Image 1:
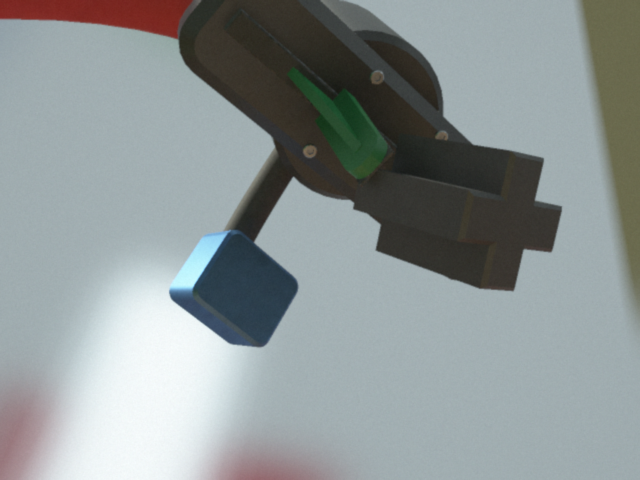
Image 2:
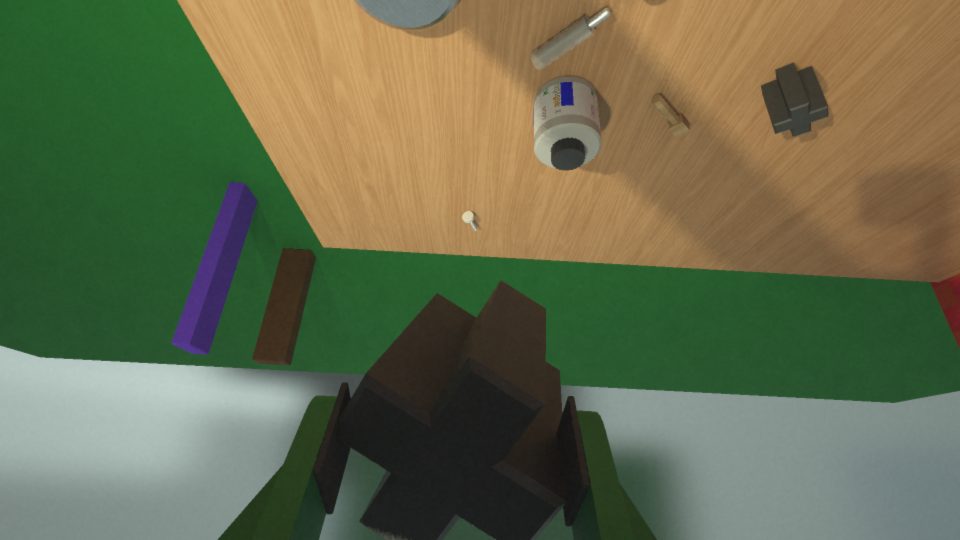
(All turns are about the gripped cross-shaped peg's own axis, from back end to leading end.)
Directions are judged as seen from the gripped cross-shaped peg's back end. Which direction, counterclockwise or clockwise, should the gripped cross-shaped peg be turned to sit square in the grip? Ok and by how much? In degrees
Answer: 27 deg counterclockwise

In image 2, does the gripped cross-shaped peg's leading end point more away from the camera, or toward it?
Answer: away
